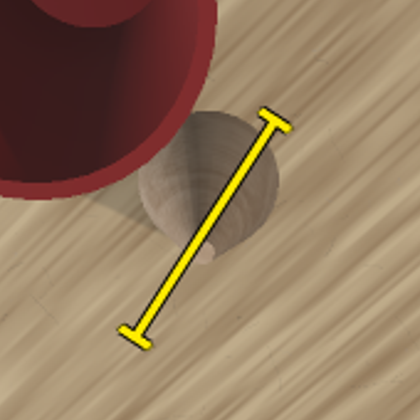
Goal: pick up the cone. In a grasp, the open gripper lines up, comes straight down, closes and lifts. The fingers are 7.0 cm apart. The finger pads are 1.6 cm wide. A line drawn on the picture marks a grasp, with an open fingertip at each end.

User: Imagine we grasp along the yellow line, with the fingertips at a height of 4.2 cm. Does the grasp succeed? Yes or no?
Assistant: Yes
